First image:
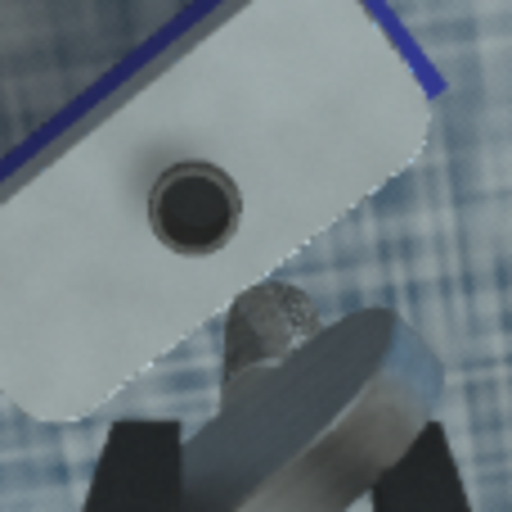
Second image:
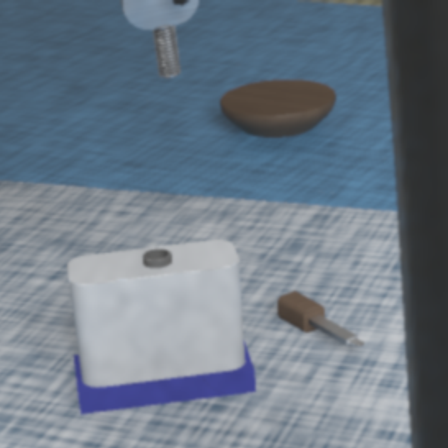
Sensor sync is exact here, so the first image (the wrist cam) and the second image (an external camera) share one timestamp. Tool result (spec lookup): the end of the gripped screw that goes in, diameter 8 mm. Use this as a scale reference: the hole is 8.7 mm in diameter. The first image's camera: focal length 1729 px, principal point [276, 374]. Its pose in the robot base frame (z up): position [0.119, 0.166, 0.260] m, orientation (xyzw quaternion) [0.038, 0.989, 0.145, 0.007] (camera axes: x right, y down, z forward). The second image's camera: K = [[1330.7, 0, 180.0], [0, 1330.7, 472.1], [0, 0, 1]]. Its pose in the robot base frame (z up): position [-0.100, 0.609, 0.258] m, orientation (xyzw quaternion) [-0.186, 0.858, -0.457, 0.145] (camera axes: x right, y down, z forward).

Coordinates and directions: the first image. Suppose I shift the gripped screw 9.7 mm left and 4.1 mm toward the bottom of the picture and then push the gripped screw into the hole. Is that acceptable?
No. Swing the gripped screw's back end 5.2° toward the top of the picture, pivoting on its tip. Then make that move, and slide it straight in.
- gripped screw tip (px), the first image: [273, 325]
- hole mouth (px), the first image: [194, 211]
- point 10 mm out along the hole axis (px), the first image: [190, 229]
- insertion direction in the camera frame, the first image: [0.00, -0.29, 0.96]
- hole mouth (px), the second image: [156, 254]
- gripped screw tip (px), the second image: [169, 73]
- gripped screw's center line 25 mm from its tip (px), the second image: [160, 1]
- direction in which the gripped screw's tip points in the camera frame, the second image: [0.12, 0.79, 0.60]
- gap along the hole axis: 67.4 mm
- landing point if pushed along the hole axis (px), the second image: [184, 253]
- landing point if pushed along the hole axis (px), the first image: [275, 177]
